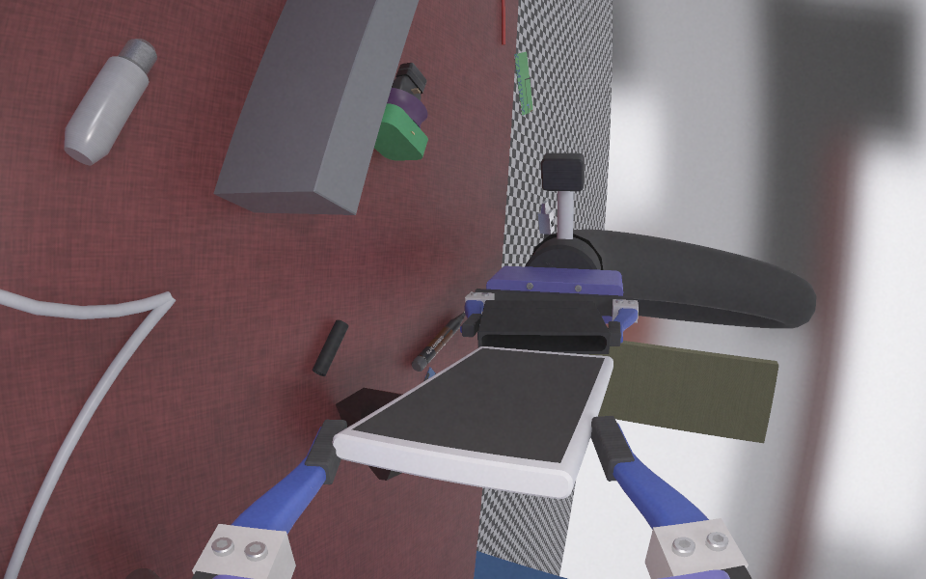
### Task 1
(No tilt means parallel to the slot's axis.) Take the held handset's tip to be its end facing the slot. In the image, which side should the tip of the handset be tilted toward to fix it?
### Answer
Left
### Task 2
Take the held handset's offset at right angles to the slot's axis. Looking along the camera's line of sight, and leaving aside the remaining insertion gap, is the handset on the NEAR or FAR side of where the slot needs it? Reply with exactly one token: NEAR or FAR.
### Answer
NEAR
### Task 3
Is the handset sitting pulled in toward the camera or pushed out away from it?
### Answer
Pulled in toward the camera, 3 mm.
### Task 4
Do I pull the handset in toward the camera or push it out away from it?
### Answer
Push it out away from the camera, 3 mm.
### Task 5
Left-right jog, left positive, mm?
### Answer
-1 mm
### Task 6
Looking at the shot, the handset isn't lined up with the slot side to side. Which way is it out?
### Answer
Left
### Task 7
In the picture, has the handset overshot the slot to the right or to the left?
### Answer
It has overshot to the left.
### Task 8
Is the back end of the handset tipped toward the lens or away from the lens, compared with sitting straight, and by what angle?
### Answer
Toward the lens, 10°
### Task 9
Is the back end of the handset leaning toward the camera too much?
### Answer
Yes
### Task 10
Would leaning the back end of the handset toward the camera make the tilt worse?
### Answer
Yes
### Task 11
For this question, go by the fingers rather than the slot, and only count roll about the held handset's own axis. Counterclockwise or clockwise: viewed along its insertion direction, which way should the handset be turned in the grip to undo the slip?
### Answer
It should be turned counterclockwise in the grip.
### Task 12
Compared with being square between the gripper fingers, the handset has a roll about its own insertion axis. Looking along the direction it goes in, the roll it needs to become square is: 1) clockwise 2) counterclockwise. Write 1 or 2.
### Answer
2
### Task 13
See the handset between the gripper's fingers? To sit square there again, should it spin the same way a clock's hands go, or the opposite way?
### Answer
It should spin the opposite way to a clock's hands, by 2°.
